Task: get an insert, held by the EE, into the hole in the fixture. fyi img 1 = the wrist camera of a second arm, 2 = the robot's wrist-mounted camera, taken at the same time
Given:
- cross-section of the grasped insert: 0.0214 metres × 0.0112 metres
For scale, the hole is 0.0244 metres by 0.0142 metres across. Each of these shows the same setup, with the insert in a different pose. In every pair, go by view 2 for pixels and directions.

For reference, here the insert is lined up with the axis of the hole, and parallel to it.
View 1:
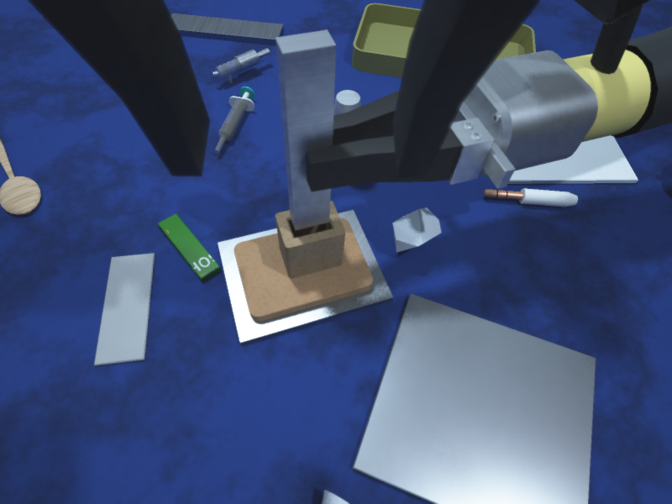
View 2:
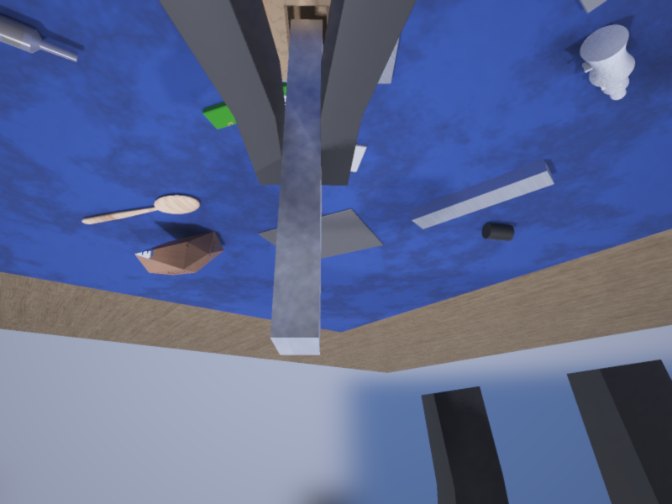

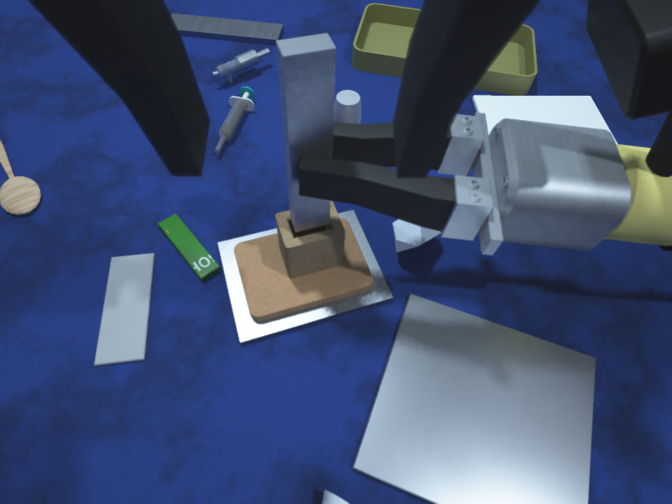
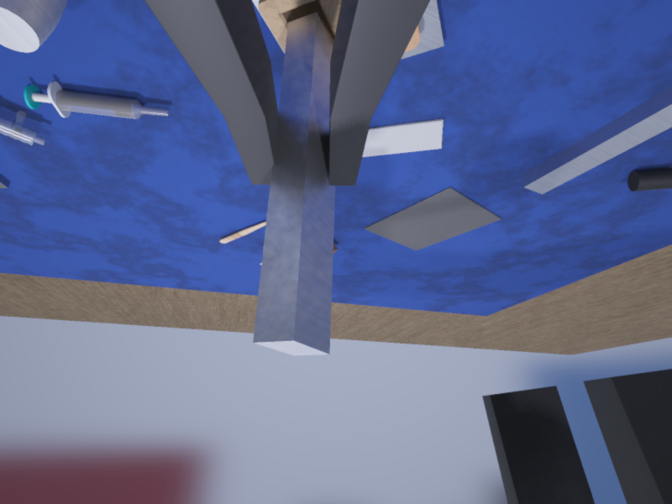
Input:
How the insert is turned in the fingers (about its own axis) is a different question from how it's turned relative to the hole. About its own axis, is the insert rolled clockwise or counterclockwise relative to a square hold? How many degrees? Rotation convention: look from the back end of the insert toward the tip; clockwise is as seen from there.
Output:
counterclockwise, 23°
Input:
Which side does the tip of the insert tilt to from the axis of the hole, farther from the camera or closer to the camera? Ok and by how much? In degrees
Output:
0°
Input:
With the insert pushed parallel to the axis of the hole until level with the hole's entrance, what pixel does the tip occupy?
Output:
(315, 37)

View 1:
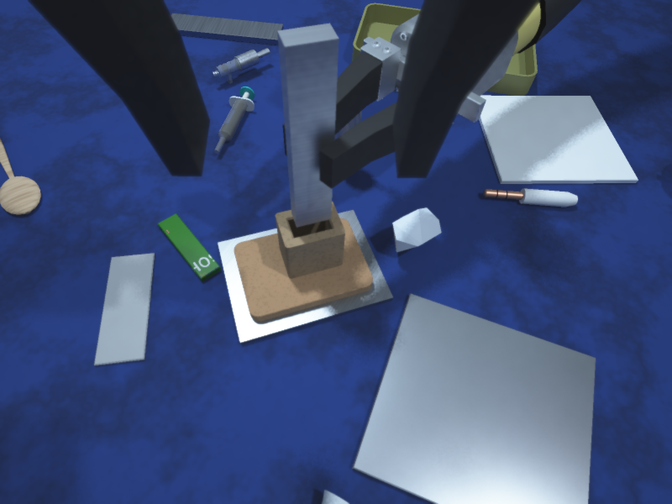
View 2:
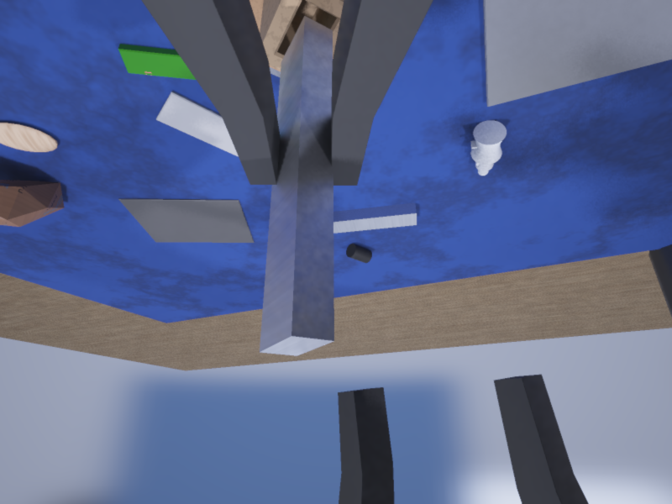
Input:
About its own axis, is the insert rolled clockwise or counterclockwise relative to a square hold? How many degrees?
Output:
clockwise, 28°
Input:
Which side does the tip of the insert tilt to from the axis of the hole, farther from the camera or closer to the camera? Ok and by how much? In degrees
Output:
0°
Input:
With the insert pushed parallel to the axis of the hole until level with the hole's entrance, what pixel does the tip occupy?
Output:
(306, 35)

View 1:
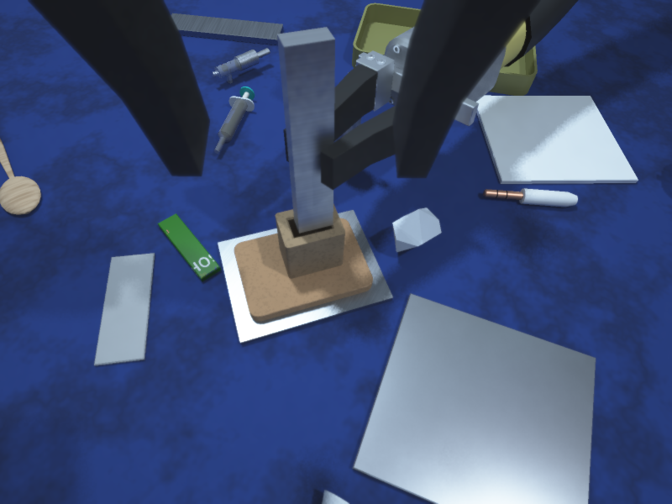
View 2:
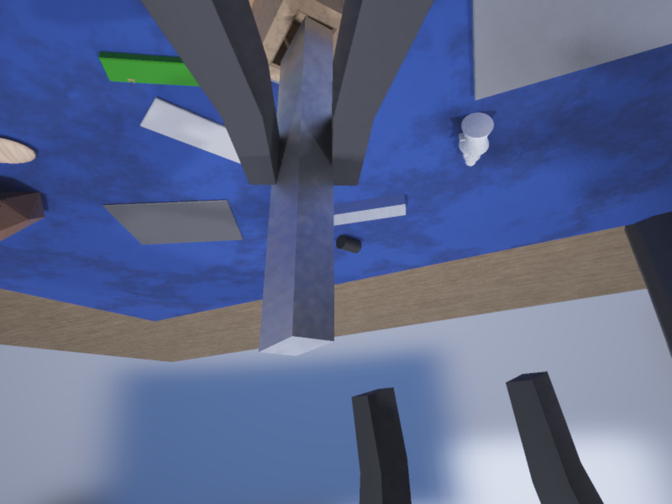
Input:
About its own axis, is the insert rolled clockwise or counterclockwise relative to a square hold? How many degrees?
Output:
clockwise, 29°
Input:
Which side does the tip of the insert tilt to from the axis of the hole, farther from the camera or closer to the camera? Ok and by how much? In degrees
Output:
farther, 3°
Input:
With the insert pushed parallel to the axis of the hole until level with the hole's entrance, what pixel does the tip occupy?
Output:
(305, 44)

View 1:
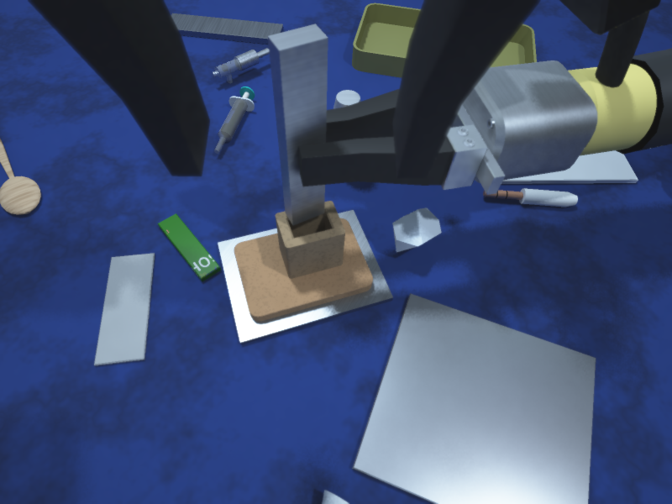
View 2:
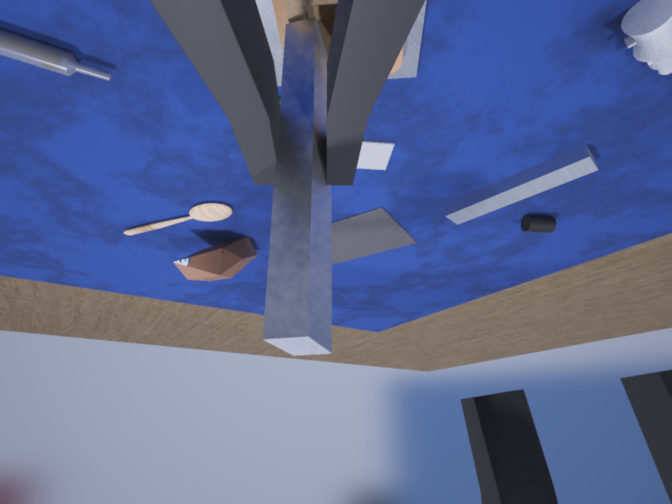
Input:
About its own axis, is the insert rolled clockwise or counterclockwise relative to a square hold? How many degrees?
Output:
counterclockwise, 15°
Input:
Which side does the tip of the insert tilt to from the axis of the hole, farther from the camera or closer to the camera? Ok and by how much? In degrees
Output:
0°
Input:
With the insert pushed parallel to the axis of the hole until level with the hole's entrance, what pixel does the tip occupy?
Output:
(309, 42)

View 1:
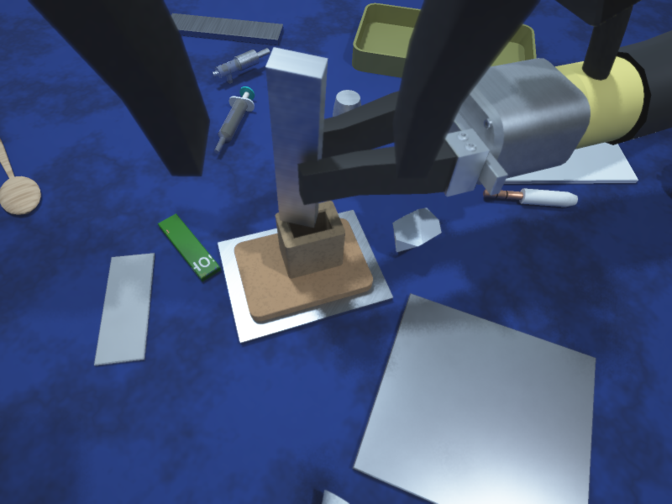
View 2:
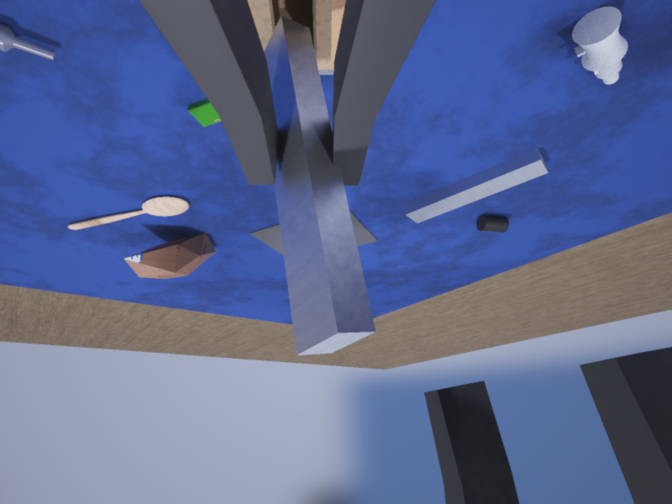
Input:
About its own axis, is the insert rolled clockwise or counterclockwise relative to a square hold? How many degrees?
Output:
clockwise, 30°
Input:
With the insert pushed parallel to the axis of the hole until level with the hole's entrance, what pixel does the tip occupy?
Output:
(283, 40)
